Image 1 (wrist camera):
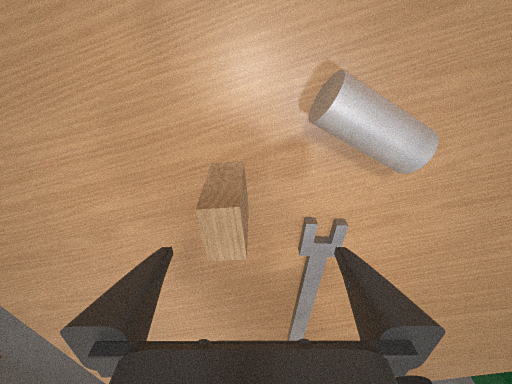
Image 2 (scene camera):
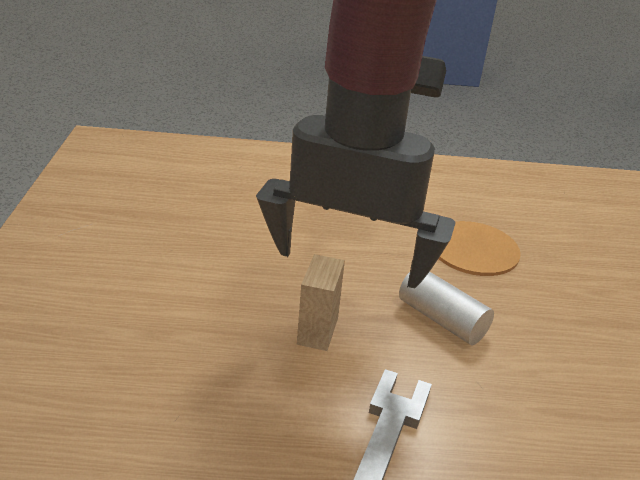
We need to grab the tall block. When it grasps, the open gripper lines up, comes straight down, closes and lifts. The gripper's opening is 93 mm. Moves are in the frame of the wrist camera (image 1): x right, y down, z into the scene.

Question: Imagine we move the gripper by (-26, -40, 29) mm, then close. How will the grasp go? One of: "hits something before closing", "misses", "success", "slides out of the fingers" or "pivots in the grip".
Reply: success
